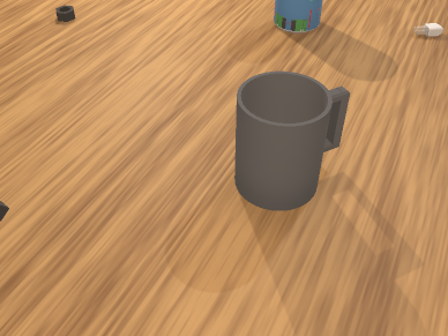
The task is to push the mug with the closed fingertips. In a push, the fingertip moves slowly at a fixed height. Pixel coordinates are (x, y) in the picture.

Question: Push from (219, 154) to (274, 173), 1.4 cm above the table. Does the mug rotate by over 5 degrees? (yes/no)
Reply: yes
